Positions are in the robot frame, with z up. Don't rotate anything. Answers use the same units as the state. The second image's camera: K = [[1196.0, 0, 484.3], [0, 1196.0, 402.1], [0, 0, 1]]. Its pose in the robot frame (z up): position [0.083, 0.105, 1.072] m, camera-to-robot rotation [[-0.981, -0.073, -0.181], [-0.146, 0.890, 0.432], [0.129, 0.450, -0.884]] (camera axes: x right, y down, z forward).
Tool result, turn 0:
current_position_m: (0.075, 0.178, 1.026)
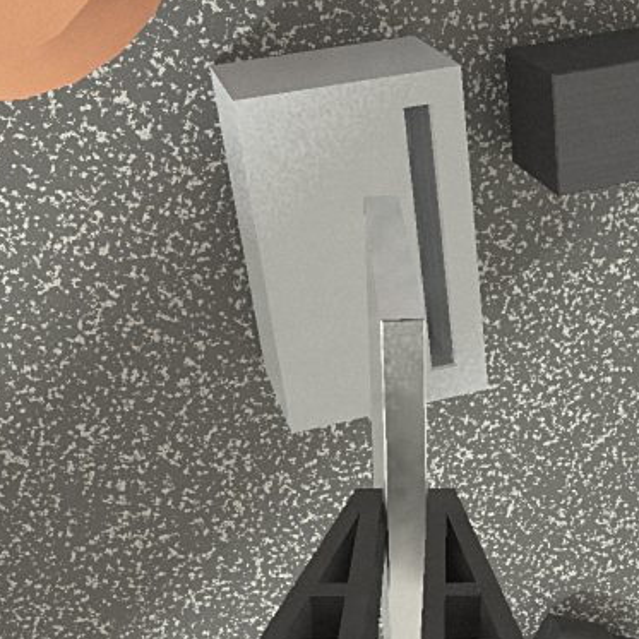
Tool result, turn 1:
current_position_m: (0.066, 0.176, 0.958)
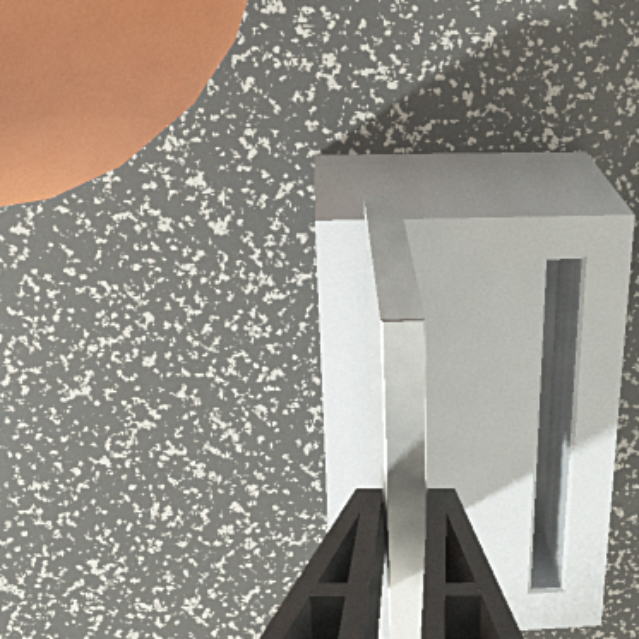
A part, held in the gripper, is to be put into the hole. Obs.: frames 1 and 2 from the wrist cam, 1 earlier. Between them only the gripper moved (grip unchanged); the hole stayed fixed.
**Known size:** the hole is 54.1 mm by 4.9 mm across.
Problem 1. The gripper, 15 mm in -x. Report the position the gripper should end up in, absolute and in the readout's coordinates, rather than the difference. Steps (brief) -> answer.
Now at (0.066, 0.176, 0.958)
Move by (-0.015, 0.000, 0.000)
x: 0.066 - 0.015 = 0.051
y: 0.176 + 0.000 = 0.176
z: 0.958 + 0.000 = 0.958
Final answer: (0.051, 0.176, 0.958)
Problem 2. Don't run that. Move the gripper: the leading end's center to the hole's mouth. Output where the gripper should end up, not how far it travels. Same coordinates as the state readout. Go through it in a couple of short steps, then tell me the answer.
Now at (0.066, 0.176, 0.958)
Move by (-0.025, 0.007, -0.001)
x: 0.066 - 0.025 = 0.041
y: 0.176 + 0.007 = 0.183
z: 0.958 - 0.001 = 0.957
Final answer: (0.041, 0.183, 0.957)
